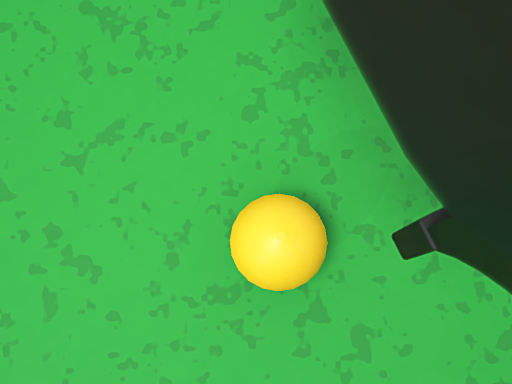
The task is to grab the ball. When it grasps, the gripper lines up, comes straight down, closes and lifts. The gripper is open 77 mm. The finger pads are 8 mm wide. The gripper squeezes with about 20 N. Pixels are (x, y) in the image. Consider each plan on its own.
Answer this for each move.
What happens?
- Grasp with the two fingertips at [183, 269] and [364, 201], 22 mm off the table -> It's held firmly, and lifts cleanly.
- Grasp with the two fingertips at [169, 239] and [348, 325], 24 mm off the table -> It slips out as the fingers close.
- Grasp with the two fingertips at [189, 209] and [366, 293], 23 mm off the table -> It's held firmly, and lifts cleanly.
